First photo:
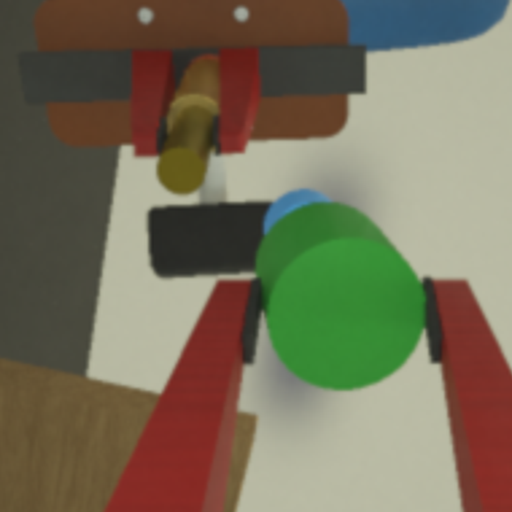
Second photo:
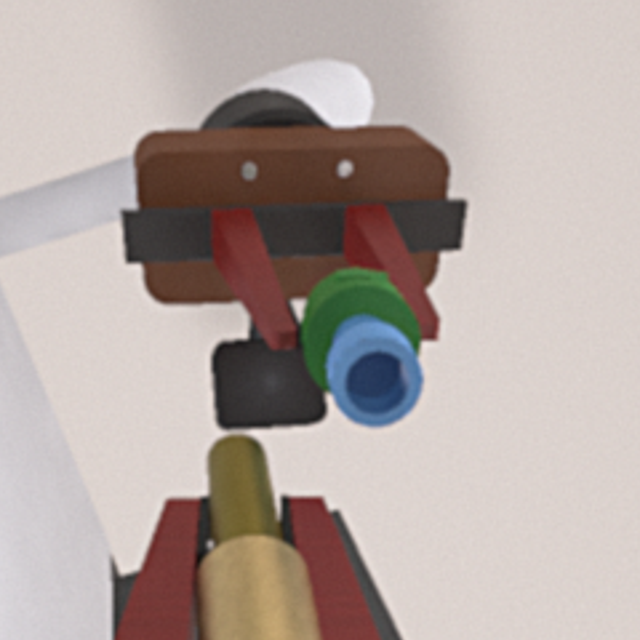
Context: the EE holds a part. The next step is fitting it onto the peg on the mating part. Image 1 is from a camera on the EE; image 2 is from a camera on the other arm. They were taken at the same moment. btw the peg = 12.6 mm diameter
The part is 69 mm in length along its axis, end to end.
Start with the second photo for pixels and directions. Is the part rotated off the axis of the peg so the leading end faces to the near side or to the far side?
Near side
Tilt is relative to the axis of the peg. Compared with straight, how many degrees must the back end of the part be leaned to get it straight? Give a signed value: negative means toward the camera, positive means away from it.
-8.3°
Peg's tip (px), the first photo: (180,171)
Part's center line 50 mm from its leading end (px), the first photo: (332,285)
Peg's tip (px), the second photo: (236,460)
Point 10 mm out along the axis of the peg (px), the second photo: (234,440)
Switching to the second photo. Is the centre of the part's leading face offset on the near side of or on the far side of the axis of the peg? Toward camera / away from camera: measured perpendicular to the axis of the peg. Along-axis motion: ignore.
Near side
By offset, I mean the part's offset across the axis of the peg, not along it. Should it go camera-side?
No.
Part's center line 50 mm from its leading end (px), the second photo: (358,336)
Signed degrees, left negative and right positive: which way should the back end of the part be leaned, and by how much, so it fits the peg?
-3.4°
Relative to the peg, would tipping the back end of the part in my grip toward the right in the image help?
No
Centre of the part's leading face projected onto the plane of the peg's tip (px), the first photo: (302,214)
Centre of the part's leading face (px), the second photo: (377,383)
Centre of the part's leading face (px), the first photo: (302,227)
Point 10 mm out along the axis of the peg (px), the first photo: (176,183)
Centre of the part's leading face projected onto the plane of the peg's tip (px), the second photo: (386,400)
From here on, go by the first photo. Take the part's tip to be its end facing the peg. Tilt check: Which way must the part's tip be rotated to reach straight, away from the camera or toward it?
The tip must be rotated 7.7° toward the camera.
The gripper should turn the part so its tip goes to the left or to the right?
So the tip goes to the right.
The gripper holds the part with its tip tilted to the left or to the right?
The tip is tilted to the left.
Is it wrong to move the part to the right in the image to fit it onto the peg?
Yes
